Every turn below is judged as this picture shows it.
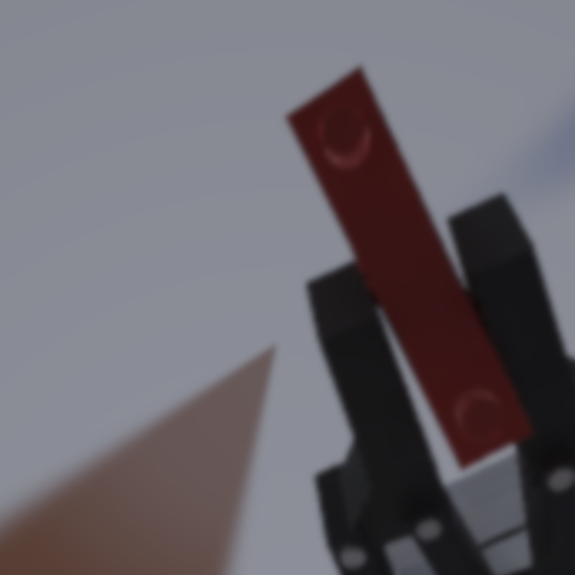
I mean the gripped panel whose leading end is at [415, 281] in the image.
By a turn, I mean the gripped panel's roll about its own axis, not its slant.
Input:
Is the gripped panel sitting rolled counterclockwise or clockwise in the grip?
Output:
counterclockwise
